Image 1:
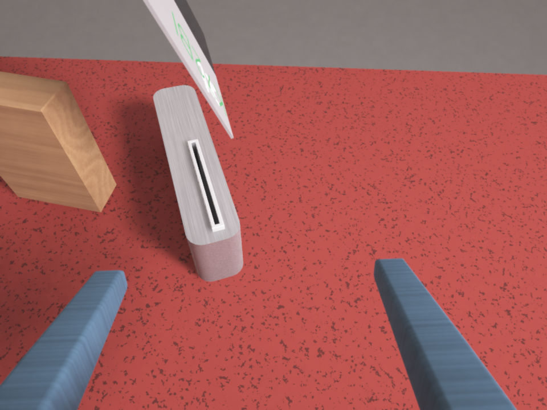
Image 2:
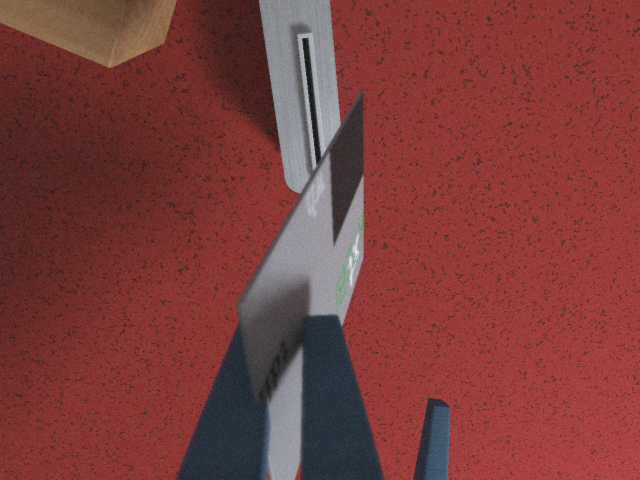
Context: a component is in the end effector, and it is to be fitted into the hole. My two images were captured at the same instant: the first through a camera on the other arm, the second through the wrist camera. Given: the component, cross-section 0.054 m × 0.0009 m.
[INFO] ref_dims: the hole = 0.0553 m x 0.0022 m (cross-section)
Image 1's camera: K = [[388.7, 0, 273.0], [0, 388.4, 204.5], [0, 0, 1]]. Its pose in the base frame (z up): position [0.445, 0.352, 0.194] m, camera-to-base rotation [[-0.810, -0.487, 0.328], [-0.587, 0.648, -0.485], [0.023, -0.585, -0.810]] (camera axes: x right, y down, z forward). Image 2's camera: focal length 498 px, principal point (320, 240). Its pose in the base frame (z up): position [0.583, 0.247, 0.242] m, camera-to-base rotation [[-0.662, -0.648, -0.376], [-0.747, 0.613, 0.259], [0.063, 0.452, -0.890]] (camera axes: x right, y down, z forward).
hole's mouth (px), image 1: (204, 179)
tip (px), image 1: (216, 82)
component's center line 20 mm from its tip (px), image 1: (192, 40)
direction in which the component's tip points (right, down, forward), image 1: [0.25, 0.40, 0.88]
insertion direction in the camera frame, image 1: [-0.02, 0.59, 0.81]
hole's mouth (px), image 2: (313, 112)
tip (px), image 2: (362, 182)
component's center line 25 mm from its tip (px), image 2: (344, 227)
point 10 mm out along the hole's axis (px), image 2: (314, 118)
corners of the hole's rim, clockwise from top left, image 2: (302, 38), (307, 38), (323, 177), (317, 177)
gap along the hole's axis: 6.18 cm
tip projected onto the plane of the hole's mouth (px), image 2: (341, 129)
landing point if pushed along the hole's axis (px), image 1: (228, 186)
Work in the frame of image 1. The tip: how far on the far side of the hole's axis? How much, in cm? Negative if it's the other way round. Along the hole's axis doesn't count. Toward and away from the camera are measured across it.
-0.68
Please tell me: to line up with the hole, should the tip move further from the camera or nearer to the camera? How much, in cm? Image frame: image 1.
0.68 cm further
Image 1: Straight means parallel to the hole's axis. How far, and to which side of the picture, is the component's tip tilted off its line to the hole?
18° to the right
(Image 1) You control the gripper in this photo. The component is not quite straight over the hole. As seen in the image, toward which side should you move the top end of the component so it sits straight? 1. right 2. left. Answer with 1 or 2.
1
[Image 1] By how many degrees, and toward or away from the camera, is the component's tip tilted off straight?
8 degrees, away from the camera.
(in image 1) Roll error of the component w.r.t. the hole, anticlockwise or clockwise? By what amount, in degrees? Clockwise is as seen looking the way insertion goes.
4 degrees clockwise
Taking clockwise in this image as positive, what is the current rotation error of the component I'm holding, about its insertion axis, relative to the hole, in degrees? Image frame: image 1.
+4°
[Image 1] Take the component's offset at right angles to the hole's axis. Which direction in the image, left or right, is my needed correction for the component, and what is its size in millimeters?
Left, 11.4 mm
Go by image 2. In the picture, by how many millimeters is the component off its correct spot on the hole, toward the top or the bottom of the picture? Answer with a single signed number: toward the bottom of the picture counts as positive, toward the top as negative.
+6.9 mm
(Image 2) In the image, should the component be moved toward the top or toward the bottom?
Top
